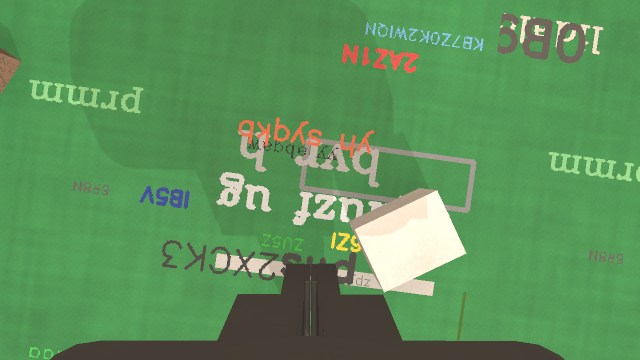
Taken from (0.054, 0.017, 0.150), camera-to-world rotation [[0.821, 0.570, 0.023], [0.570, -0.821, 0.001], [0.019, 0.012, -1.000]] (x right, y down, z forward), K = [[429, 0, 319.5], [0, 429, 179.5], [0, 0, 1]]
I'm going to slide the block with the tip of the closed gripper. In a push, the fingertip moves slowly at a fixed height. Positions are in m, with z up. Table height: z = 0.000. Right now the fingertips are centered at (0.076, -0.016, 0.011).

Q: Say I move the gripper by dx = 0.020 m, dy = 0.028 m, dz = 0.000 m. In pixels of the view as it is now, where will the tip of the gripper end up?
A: (409, 260)

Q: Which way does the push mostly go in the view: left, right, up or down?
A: right

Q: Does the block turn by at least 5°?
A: Yes
